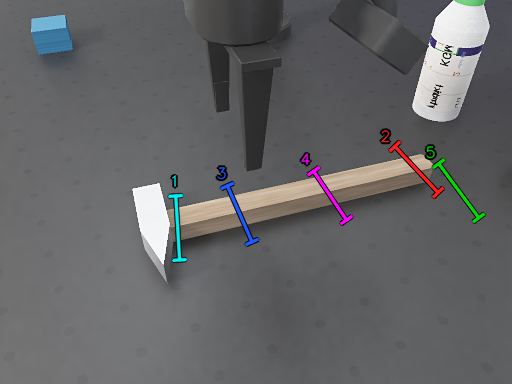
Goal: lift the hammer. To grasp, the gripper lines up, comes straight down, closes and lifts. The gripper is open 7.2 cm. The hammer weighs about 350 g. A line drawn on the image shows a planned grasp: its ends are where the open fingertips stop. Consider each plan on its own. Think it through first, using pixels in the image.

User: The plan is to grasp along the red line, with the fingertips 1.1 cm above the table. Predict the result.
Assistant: Open fingertips: (394, 146) and (438, 192)
Way in: clear.
The fingers overlap it by 0.7 cm from their tips.
Width at the pads: 2.0 cm
Once gripped, the pads press on it head-on.
Weight: about 350 g
Center of mass: (179, 219), 22.5 cm horizontally from the middle of where it's gripped
That's more twist than the pads can resist.
Answer: It swings in the fingers, since they grip too far from its center of mass.

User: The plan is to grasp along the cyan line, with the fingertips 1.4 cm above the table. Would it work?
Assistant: Open fingertips: (175, 195) and (179, 259)
Way in: clear.
The fingers overlap it by 0.6 cm from their tips.
Width at the pads: 2.6 cm
Once gripped, the pads press on it about 5° from head-on.
Weight: about 350 g
Center of mass: (179, 219), 0.4 cm horizontally from the middle of where it's gripped
The pads can hold that.
Answer: Yes

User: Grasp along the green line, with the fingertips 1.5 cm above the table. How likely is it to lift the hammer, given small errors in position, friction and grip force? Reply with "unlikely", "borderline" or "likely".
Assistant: Open fingertips: (438, 163) and (478, 217)
Way in: clear.
Between the pads: nothing. They close 0.2 cm to the side of it.
Answer: unlikely
